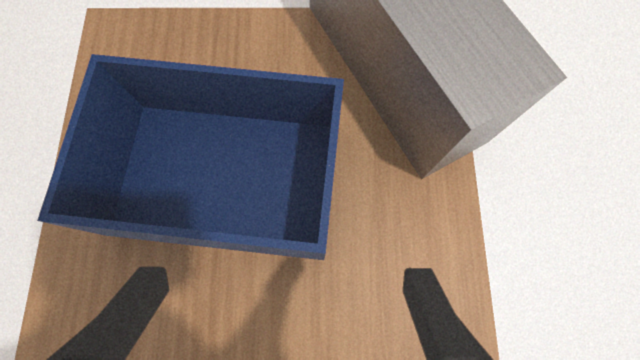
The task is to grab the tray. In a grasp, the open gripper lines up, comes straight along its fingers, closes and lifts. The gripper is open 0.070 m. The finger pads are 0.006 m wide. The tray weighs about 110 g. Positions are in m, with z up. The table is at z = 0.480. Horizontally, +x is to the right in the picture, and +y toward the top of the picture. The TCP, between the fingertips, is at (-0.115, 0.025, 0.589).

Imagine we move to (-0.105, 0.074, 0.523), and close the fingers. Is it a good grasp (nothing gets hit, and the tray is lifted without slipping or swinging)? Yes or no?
Yes

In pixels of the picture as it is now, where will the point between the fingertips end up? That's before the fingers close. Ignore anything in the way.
(320, 181)

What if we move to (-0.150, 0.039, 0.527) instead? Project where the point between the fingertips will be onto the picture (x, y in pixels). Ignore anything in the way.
(225, 250)

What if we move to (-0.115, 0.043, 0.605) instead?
(282, 209)

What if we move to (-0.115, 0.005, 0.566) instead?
(290, 339)

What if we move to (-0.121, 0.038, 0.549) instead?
(282, 247)

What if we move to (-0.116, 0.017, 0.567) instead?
(290, 303)

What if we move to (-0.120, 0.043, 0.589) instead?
(273, 220)

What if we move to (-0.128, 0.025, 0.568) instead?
(255, 279)

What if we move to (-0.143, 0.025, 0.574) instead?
(208, 279)
